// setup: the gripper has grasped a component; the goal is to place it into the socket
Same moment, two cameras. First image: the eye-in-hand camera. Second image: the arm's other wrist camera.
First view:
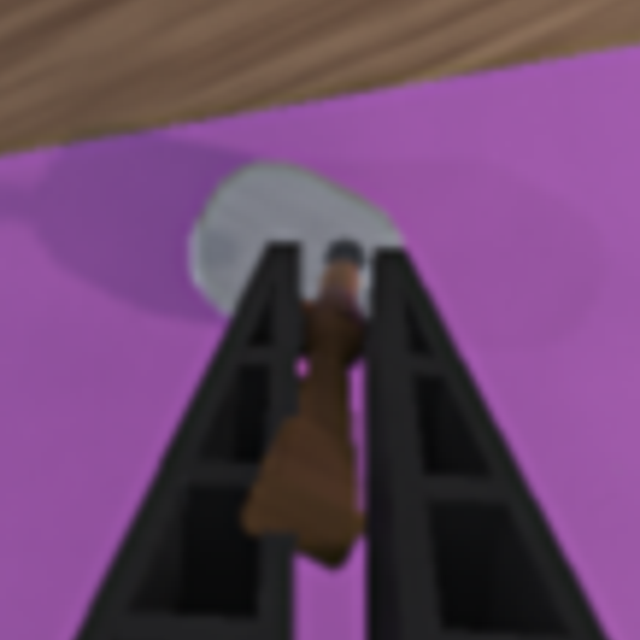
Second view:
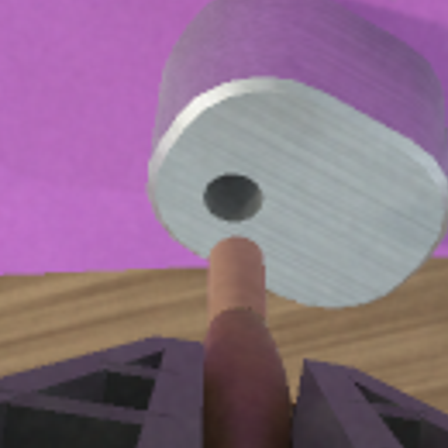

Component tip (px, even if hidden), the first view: [341, 277]
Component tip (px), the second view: [236, 256]
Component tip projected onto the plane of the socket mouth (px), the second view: [242, 183]
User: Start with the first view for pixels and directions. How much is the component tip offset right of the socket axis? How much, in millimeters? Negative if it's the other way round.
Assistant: -0.7
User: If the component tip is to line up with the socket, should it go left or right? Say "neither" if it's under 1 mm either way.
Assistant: neither
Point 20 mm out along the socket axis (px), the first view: [347, 265]
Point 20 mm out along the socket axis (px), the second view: [222, 326]
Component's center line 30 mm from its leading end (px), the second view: [241, 431]
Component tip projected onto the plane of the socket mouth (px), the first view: [339, 273]
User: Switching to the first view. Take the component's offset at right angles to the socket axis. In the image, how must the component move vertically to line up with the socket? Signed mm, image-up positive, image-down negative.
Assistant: +2.0 mm
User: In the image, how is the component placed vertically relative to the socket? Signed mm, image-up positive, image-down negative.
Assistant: -2.0 mm
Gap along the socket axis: 11.8 mm
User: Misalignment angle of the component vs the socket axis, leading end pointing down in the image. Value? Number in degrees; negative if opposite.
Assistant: -11
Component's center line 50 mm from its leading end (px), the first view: [323, 394]
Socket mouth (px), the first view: [344, 259]
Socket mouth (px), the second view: [233, 198]
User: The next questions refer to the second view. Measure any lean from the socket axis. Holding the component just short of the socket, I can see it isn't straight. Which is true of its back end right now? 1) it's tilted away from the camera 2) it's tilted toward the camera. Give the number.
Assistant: 2
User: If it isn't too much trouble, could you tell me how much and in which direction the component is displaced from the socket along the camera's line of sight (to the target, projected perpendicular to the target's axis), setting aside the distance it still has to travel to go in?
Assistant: 2.0 mm toward the camera
